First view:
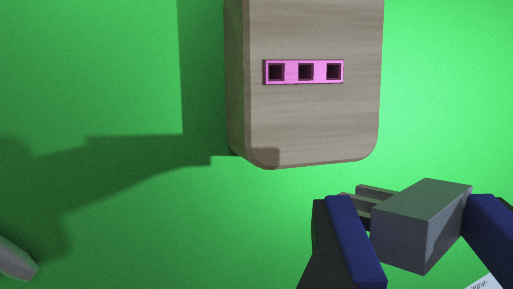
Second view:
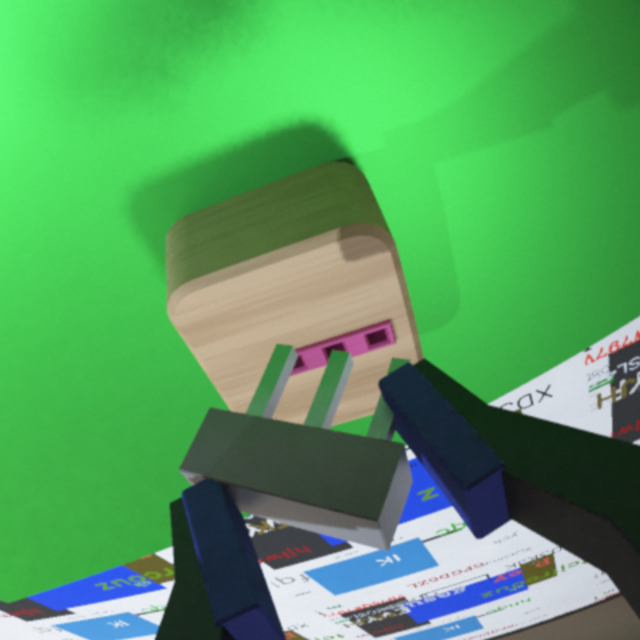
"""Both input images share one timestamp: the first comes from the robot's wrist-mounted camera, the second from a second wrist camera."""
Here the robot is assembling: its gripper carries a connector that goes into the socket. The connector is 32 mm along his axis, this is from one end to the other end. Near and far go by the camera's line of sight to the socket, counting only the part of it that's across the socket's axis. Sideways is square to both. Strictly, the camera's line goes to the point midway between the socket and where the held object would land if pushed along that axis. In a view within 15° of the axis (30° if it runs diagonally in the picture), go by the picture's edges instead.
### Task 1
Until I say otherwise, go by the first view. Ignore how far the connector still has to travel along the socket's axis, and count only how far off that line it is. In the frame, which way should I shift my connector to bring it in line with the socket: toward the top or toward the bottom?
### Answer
top
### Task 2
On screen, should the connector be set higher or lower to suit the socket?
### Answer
higher
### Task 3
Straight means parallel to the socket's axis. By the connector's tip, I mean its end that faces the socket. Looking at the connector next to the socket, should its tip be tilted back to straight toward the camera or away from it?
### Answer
Its tip should be tilted back away from the camera.
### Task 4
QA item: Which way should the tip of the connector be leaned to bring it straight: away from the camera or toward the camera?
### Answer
The tip should be leaned 28° away from the camera.
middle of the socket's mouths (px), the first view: [305, 71]
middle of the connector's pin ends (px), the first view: [339, 198]
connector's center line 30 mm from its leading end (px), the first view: [442, 223]
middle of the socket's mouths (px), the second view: [335, 352]
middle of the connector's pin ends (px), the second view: [343, 356]
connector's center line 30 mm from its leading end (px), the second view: [286, 498]
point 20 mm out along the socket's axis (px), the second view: [348, 413]
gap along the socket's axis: 33.7 mm
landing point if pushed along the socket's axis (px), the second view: [313, 243]
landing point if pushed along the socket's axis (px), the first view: [293, 172]
